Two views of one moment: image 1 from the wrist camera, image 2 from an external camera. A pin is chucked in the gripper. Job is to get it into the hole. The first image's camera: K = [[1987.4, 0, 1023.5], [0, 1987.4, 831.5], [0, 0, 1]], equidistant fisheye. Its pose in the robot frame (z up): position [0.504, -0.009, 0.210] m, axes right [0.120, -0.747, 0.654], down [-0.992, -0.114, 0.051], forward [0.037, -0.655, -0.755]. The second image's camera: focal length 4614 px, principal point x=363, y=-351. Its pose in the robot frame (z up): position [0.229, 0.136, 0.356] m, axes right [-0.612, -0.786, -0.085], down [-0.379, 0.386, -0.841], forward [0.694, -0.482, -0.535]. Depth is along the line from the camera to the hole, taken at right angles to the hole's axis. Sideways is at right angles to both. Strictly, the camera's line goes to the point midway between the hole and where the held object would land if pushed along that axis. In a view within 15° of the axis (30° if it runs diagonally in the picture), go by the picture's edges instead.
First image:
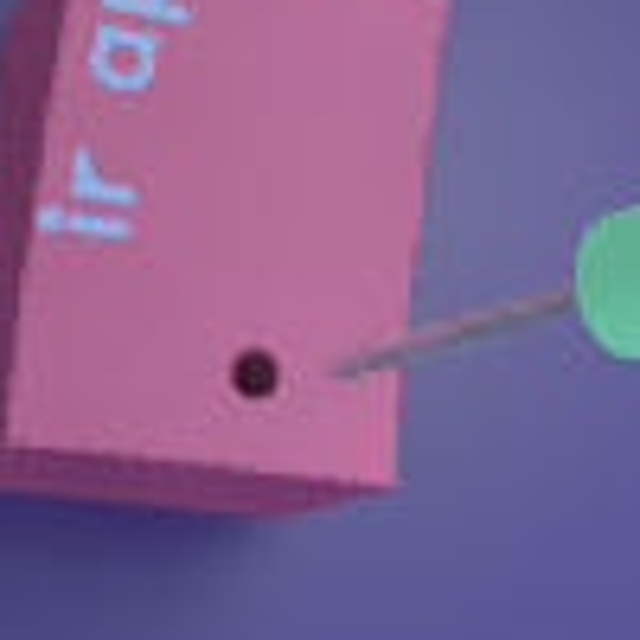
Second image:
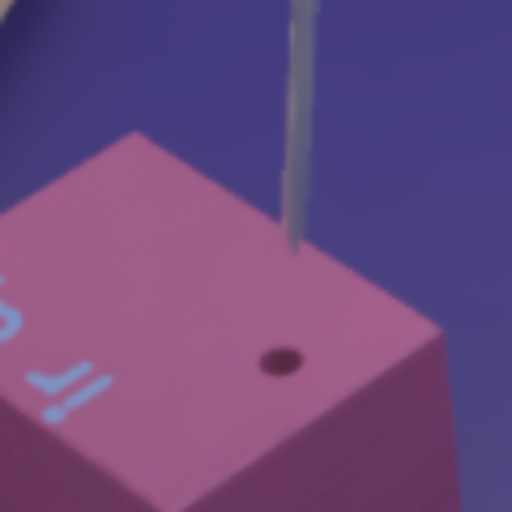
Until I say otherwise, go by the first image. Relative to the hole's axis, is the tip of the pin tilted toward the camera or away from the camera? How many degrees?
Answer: toward, 13 degrees
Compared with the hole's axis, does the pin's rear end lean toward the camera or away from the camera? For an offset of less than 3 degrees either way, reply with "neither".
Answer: away
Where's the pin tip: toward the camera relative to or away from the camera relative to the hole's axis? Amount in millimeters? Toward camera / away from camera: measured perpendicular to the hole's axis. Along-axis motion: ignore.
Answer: away, 1 mm
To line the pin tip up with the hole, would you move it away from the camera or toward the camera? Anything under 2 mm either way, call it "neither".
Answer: neither
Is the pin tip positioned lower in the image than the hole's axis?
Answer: yes
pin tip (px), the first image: x=325, y=372
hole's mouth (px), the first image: x=256, y=373
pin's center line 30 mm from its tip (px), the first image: x=547, y=308
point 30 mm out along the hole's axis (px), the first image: x=377, y=316
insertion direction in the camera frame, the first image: [-0.65, -0.05, 0.75]
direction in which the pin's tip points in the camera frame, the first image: [-0.81, 0.00, 0.59]
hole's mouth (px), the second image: x=280, y=360
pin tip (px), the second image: x=293, y=257
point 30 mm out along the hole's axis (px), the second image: x=252, y=136
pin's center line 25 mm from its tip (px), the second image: x=302, y=40
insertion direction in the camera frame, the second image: [0.09, 0.84, 0.53]
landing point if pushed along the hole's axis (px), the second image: x=305, y=358
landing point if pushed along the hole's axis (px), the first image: x=273, y=395
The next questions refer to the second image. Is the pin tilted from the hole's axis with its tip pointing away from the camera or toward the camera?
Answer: toward
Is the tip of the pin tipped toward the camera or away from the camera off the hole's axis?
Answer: toward
